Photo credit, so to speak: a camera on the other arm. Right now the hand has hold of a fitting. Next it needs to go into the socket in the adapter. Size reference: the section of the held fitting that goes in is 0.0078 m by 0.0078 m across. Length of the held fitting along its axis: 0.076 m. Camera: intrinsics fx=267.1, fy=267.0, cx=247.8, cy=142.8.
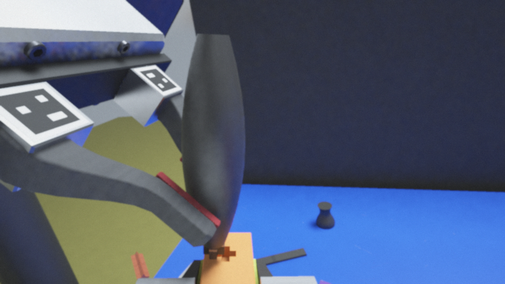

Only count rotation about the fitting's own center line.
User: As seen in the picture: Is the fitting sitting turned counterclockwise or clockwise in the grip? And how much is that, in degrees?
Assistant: Counterclockwise, 15°
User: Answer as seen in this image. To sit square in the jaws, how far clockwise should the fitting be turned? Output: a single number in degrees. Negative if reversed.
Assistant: +15
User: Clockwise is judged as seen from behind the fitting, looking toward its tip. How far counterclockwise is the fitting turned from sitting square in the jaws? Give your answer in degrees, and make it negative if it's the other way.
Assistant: +15
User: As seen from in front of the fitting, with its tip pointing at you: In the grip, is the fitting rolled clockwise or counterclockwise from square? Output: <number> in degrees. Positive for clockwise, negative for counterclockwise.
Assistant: +15
